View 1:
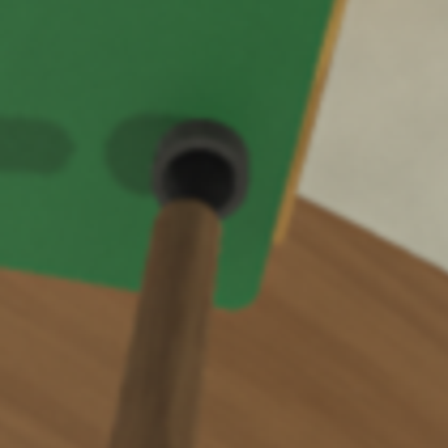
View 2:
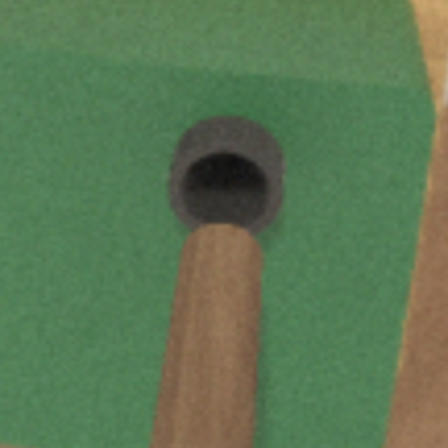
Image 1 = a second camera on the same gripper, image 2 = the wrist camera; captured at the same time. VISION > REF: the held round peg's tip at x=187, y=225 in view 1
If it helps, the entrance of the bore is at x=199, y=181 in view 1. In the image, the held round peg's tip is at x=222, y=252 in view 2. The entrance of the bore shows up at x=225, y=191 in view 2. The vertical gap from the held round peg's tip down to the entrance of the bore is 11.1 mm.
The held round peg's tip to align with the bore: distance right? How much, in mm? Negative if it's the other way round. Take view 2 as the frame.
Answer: -0.4
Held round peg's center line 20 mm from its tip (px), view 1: x=173, y=317
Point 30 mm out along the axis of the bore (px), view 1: x=183, y=308
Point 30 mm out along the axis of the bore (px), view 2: x=204, y=358
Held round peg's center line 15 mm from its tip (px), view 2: x=212, y=341
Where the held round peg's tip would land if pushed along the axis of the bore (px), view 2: x=229, y=197
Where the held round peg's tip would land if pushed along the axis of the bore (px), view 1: x=193, y=183
